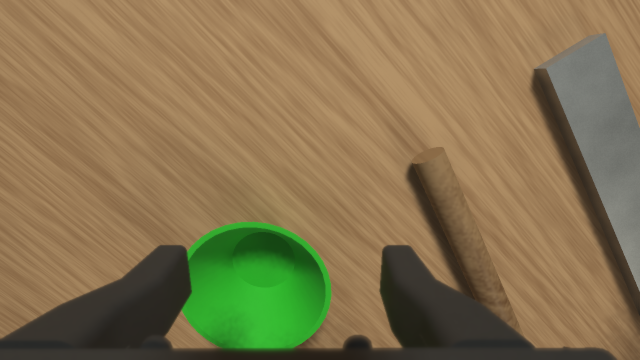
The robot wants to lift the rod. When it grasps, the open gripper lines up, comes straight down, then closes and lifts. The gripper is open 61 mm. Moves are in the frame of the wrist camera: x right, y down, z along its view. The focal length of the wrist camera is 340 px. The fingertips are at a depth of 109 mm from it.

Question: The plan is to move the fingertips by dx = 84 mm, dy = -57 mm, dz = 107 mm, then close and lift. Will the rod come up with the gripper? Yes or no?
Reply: No

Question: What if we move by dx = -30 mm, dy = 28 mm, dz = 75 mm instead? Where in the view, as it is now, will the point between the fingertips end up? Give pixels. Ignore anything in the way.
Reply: (243, 287)

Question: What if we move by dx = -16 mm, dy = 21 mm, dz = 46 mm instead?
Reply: (261, 290)

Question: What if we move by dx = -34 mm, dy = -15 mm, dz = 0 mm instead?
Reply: (178, 223)

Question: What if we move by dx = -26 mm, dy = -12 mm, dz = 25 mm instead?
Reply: (225, 223)
